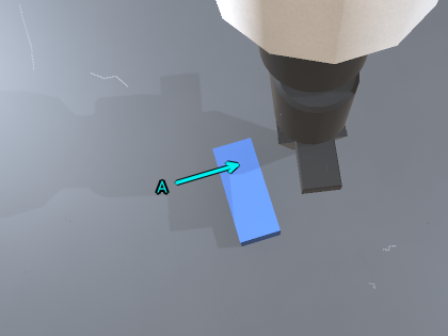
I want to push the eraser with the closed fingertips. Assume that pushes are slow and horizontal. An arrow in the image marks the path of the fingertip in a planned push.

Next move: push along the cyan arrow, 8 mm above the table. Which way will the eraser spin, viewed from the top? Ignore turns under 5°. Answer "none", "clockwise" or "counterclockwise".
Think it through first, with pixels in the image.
The push goes from (177, 182) to (236, 165).
In the image, it goes mostly right.
The center of mass is at (246, 191).
The push's line passes above the center of mass.
Pushing right, above the center of mass, turns it clockwise.
Answer: clockwise
